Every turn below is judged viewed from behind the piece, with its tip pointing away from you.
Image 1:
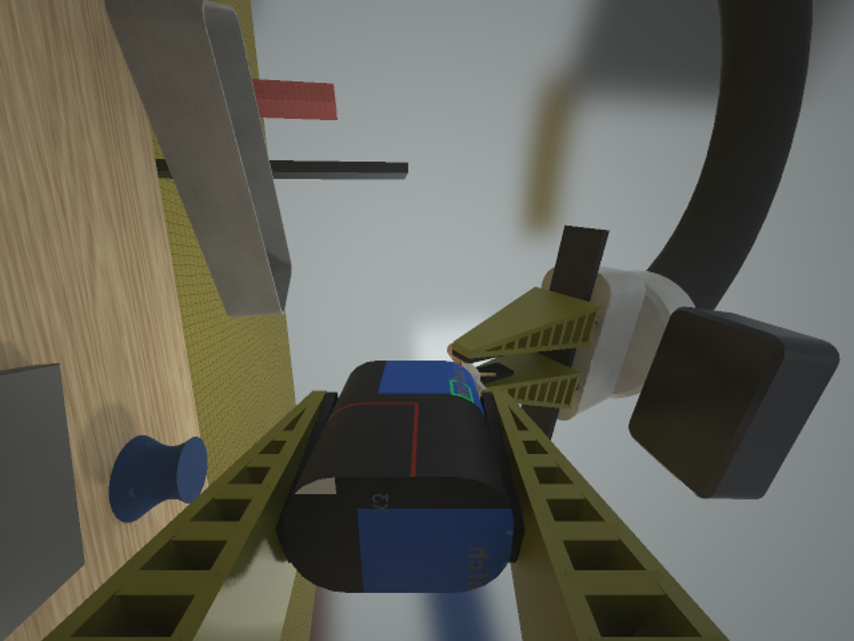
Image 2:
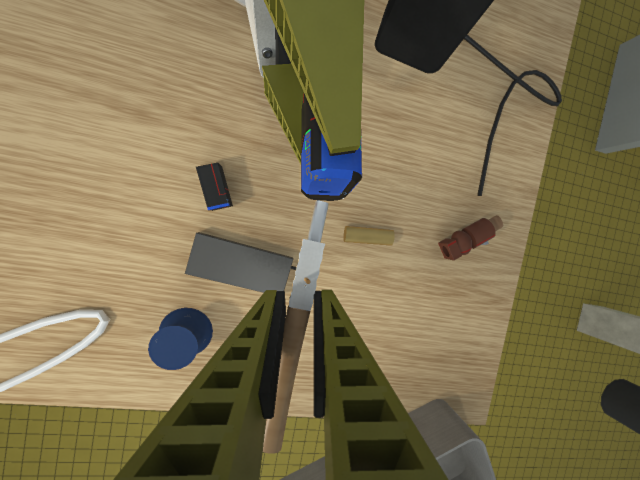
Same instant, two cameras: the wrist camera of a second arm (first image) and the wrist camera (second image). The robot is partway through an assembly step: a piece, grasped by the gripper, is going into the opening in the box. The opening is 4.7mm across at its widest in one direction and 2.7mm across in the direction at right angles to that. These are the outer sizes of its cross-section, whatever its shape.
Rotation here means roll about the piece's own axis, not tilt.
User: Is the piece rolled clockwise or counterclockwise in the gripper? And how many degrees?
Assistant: 6° clockwise
